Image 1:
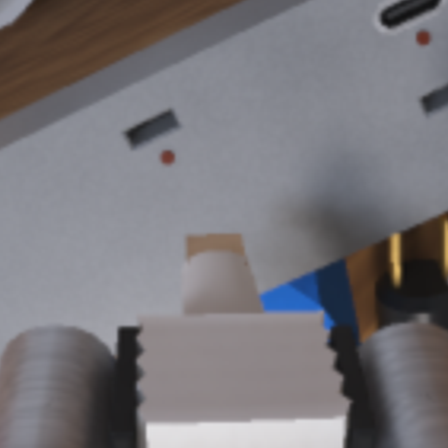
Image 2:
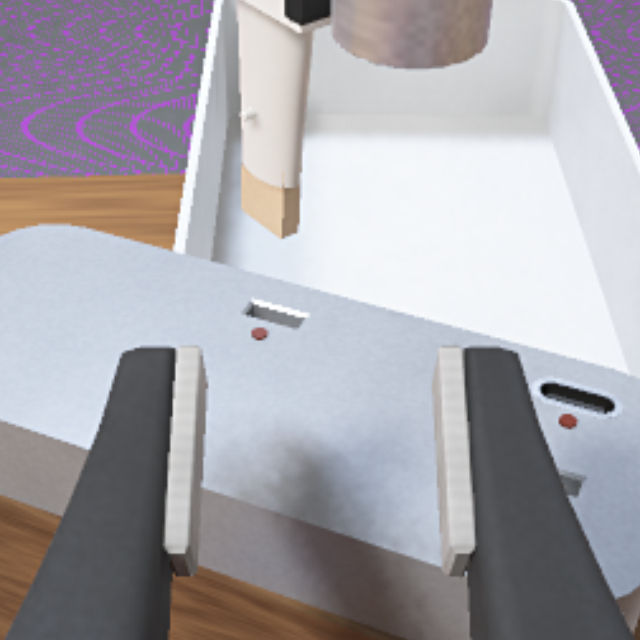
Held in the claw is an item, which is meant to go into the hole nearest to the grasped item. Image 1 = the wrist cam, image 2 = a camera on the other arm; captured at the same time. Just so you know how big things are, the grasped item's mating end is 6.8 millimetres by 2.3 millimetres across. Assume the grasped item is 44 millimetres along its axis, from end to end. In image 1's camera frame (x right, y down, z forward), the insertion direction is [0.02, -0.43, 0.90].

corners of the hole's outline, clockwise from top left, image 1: (124, 132), (171, 110), (180, 126), (133, 148)
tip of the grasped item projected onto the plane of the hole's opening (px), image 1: (208, 173)
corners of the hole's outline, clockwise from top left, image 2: (253, 301), (305, 315), (297, 327), (244, 312)
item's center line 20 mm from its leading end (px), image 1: (225, 326)
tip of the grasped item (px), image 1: (213, 242)
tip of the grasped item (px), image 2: (269, 221)
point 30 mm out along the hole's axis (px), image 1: (147, 231)
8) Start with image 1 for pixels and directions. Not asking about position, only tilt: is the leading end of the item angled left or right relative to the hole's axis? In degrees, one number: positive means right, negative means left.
-2
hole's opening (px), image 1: (152, 129)
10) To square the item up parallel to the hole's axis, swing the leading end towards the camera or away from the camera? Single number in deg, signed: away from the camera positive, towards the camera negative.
-1
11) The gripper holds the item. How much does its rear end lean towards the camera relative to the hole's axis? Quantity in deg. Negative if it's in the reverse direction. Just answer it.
1
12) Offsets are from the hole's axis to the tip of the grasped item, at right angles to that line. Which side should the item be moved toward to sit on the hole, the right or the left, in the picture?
left
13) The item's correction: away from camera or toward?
Toward the camera.
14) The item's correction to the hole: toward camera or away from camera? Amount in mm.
Toward camera, 6.6 mm.
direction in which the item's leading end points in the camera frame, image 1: [-0.02, -0.41, 0.91]
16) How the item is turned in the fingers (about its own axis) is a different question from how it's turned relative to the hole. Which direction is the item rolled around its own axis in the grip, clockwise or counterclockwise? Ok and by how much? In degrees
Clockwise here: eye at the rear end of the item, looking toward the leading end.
0°
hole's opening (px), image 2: (275, 314)
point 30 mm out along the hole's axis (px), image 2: (271, 91)
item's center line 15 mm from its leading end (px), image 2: (273, 91)
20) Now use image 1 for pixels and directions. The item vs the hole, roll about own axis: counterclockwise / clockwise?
clockwise
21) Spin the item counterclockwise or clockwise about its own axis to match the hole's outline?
counterclockwise
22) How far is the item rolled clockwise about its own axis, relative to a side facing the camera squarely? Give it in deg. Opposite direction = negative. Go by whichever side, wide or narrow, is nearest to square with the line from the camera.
8
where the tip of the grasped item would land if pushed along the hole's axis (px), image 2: (272, 366)
